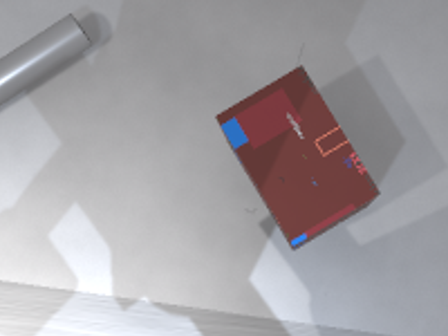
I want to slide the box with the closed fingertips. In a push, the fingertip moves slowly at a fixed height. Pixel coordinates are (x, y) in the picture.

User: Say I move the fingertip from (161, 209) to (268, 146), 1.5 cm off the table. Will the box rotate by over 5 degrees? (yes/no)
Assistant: yes
